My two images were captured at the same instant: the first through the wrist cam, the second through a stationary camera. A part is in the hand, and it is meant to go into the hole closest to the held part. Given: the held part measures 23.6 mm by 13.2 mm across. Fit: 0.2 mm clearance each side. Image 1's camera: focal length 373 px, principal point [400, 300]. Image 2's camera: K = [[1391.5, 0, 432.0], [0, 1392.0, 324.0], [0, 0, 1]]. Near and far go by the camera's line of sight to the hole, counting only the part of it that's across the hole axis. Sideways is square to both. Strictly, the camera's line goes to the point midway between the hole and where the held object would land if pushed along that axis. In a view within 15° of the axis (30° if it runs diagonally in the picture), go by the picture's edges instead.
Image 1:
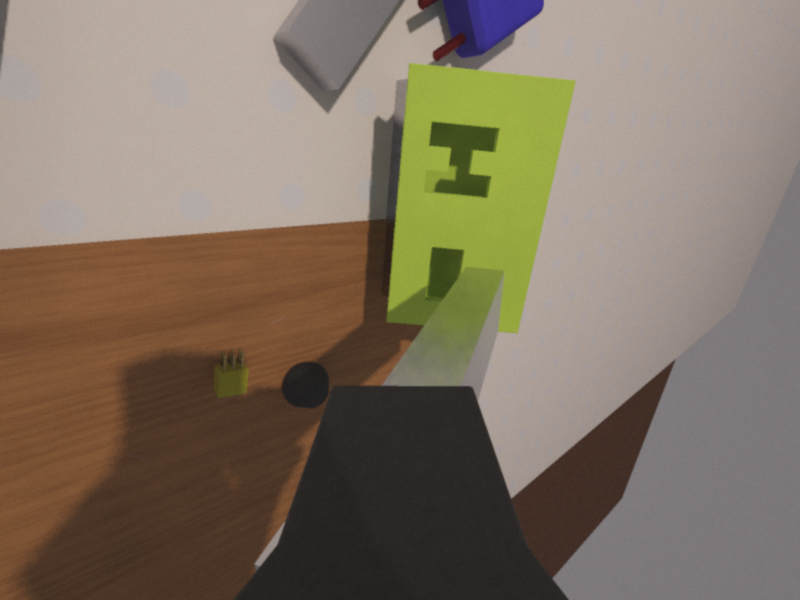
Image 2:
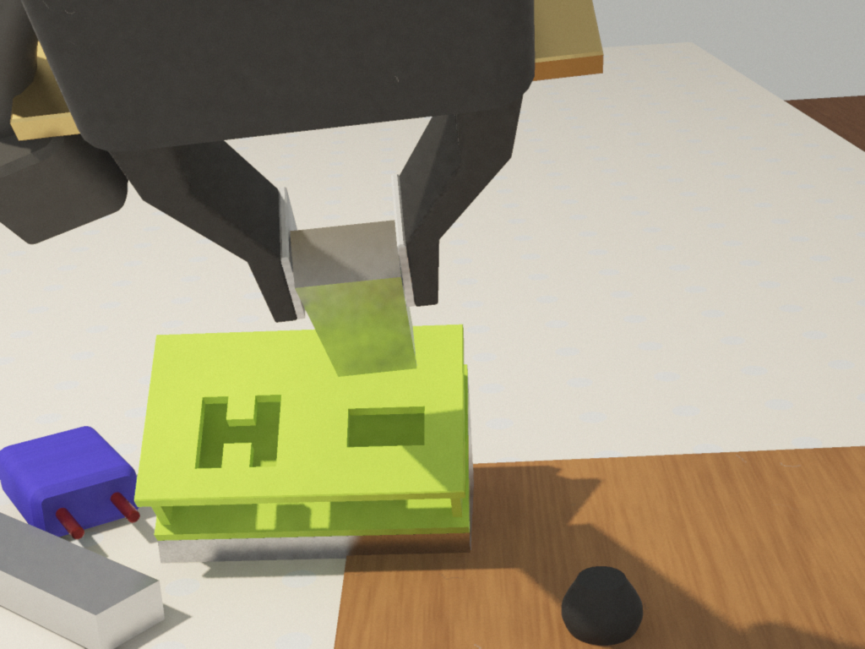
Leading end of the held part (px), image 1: [482, 299]
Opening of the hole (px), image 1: [444, 275]
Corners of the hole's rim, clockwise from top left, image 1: [431, 246], [464, 249], [456, 303], [425, 300]
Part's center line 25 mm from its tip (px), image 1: [469, 329]
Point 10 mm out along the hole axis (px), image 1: [446, 283]
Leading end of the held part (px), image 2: [375, 351]
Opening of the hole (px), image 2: [385, 426]
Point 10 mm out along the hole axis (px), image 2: [382, 411]
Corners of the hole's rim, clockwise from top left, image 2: [348, 408], [424, 406], [424, 445], [346, 447]
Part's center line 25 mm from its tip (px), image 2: [370, 333]
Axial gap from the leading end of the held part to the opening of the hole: 27.1 mm
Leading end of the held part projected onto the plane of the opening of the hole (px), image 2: [384, 395]
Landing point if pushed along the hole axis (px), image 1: [469, 276]
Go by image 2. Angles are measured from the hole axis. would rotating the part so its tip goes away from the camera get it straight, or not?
no
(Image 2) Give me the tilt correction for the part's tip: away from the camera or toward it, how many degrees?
Toward the camera, 20°
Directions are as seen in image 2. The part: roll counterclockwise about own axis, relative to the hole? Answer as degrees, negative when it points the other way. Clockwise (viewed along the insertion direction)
+5
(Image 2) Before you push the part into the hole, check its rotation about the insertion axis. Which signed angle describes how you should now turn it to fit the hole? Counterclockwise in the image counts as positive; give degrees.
-5°
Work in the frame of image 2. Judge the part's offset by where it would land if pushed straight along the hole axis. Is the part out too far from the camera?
Yes
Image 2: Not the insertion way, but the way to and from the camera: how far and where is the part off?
10.9 mm too far from the camera
